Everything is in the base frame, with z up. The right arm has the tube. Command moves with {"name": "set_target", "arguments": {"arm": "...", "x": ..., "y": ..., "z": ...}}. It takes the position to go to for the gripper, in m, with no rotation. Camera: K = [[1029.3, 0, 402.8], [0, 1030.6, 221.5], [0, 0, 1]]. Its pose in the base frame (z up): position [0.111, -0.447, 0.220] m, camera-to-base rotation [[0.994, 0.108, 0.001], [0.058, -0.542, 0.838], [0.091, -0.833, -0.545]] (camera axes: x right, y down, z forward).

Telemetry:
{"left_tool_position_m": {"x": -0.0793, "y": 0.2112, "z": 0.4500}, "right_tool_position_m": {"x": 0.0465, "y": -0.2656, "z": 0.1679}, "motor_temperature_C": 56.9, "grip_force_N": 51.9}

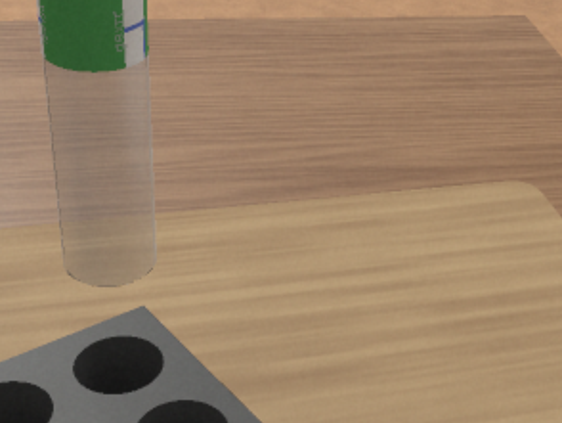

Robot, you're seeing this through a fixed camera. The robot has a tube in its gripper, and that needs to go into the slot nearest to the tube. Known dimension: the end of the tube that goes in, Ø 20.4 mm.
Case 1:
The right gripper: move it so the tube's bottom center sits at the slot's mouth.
{"name": "set_target", "arguments": {"arm": "right", "x": 0.0466, "y": -0.2656, "z": 0.1377}}

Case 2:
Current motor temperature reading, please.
56.9 C

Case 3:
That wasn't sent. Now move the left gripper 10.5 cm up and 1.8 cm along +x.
{"name": "set_target", "arguments": {"arm": "left", "x": -0.0613, "y": 0.2112, "z": 0.5550}}
